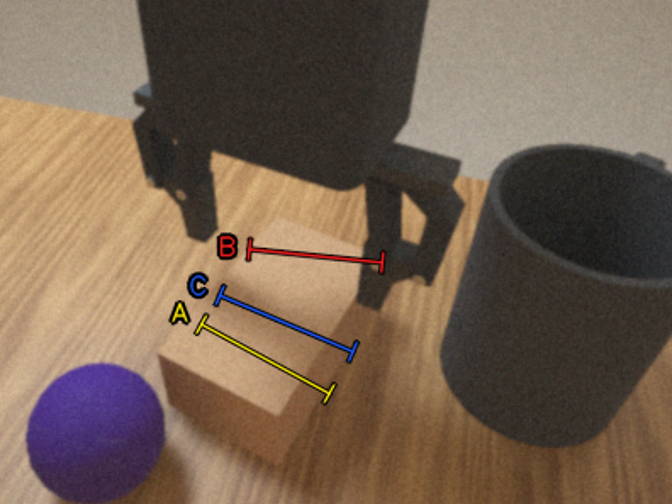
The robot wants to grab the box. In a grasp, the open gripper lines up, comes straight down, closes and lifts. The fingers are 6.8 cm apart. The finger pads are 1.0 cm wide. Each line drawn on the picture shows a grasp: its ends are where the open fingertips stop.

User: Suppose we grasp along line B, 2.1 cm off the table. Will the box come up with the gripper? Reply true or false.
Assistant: false
